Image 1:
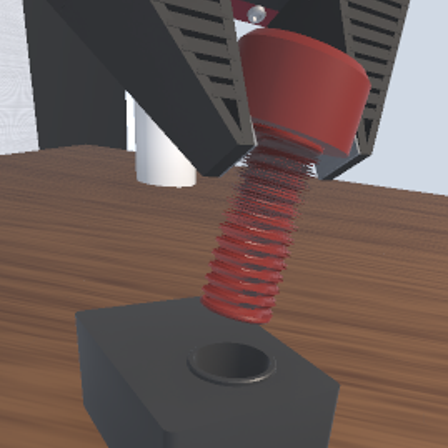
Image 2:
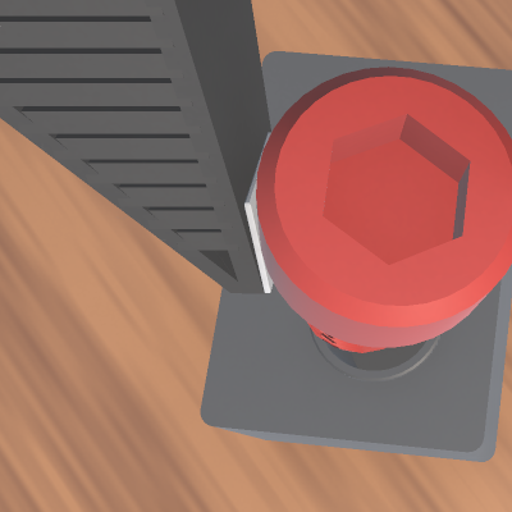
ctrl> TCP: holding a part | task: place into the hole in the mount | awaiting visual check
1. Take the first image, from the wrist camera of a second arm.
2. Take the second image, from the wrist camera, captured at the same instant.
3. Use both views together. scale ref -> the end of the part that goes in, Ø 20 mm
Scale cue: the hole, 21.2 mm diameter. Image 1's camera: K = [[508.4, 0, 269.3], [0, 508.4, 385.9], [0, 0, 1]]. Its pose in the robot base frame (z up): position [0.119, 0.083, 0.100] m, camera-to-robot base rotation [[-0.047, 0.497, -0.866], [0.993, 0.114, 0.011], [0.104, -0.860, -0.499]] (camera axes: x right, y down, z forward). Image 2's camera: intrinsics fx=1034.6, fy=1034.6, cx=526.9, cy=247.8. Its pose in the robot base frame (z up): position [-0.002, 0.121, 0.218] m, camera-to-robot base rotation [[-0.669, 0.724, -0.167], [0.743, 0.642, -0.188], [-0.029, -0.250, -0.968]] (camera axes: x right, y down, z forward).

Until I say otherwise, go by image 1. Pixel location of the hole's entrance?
(232, 359)
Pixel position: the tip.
(234, 311)
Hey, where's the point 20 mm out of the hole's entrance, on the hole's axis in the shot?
(237, 290)
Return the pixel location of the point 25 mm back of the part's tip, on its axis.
(262, 215)
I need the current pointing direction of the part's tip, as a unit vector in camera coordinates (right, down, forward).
[-0.29, 0.90, 0.33]
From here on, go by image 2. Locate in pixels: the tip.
(360, 295)
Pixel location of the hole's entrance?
(376, 312)
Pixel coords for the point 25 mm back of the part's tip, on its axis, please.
(372, 260)
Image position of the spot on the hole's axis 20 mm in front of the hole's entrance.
(355, 288)
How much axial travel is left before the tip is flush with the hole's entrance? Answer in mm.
14 mm
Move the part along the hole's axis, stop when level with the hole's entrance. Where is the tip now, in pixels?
(374, 311)
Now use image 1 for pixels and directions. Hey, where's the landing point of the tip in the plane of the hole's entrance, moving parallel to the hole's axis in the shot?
(231, 359)
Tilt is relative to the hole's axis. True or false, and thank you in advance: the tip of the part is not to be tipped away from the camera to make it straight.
False
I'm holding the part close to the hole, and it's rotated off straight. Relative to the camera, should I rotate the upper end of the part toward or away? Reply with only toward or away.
toward
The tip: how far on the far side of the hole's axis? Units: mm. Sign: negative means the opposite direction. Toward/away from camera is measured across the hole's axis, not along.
0
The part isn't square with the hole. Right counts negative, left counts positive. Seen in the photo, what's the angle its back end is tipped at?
-11°
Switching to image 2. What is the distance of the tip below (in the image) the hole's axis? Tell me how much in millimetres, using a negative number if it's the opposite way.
0
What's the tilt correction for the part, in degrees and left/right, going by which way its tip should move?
15° right
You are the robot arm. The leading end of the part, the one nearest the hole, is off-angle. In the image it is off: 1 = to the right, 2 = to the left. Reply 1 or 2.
2
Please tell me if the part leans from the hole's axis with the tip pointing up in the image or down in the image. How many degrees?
0 degrees
